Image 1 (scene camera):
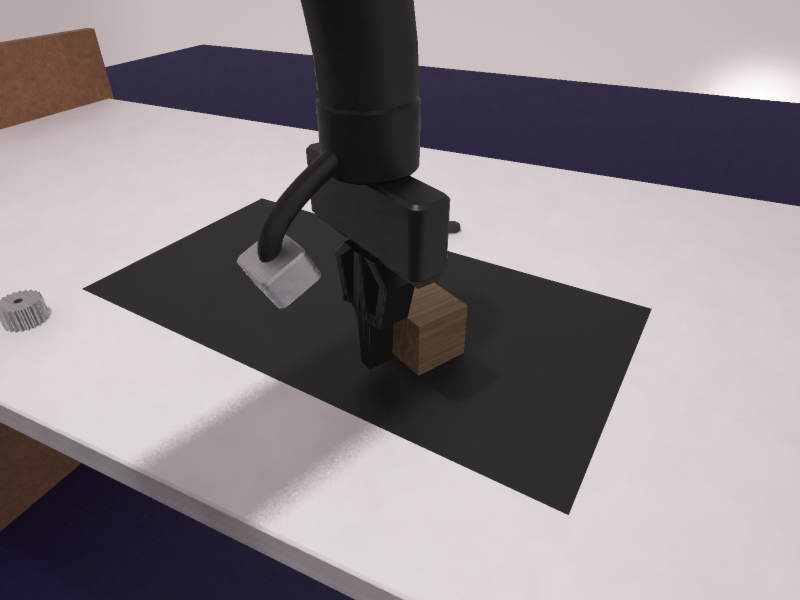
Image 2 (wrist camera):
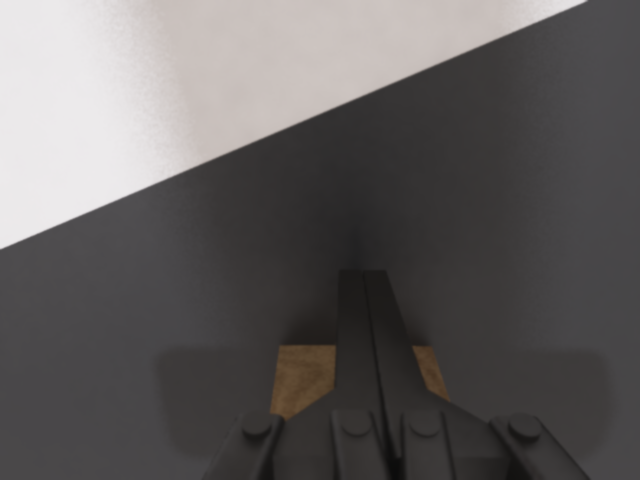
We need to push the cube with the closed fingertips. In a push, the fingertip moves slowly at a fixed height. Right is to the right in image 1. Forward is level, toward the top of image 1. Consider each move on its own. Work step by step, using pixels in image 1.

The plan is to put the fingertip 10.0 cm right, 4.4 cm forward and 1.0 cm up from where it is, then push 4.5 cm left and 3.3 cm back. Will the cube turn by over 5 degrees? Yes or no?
Center of mass: (424, 326)
Path: (497, 317) to (446, 341)
Looking along the push, its line passes 2.4 cm left of the center of mass.
Pushing on the left turns it clockwise.
Answer: Yes

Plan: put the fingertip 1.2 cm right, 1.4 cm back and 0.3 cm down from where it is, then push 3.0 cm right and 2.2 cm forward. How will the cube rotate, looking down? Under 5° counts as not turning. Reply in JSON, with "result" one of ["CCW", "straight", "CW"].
Center of mass: (424, 326)
Path: (392, 374) to (430, 355)
Looking along the push, its line passes 1.9 cm right of the center of mass.
Pushing on the right turns it counterclockwise.
Answer: {"result": "CCW"}
